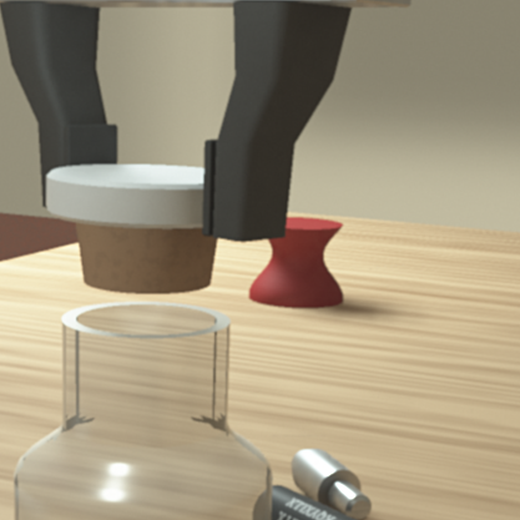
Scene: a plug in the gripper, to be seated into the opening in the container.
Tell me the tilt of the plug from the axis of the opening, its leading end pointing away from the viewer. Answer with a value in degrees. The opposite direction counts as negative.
0
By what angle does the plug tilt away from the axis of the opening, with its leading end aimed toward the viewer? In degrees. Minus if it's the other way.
0
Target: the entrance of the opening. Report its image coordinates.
[147, 318]
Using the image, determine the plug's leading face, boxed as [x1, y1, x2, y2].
[83, 270, 210, 294]
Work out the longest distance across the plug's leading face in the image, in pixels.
127
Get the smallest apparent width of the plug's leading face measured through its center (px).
24
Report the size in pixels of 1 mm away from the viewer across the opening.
0.9
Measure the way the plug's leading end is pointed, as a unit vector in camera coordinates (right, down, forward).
[-0.04, 0.97, 0.22]
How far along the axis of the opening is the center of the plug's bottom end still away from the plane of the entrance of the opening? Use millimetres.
8.7 mm
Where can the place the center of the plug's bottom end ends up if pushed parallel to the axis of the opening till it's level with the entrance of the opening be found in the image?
[147, 318]
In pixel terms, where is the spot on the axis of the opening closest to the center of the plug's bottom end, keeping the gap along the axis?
[147, 281]
